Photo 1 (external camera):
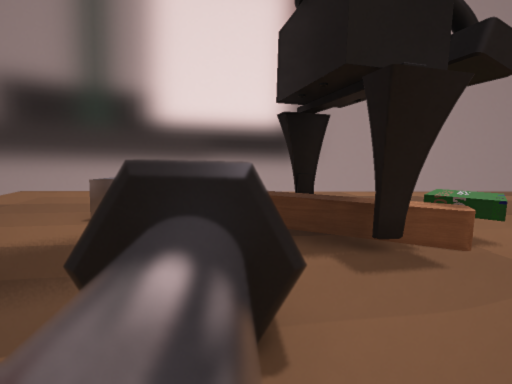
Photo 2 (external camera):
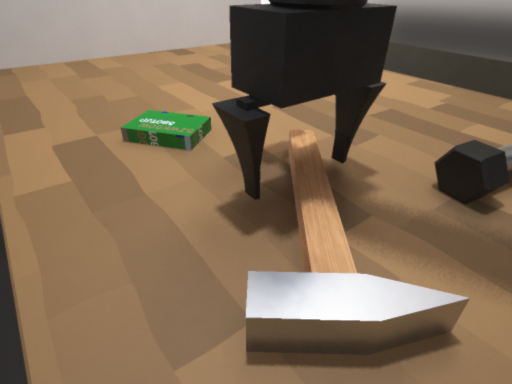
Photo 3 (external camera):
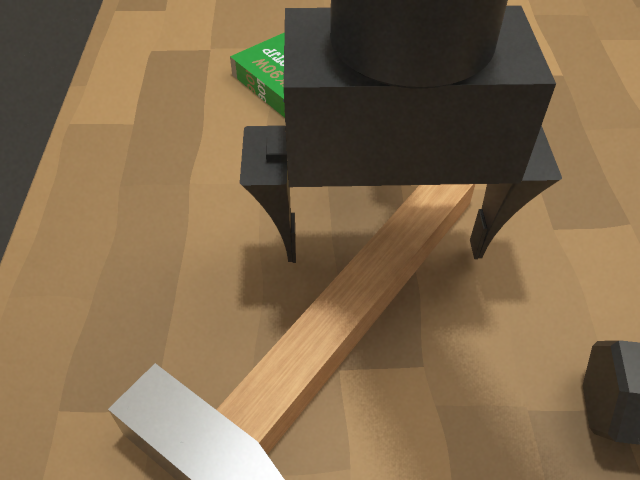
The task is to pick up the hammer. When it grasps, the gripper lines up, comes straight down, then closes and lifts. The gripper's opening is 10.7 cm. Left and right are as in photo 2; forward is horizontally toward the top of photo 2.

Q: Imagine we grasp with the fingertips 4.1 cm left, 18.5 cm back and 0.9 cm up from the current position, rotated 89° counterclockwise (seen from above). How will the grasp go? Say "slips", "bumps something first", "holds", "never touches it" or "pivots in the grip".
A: slips
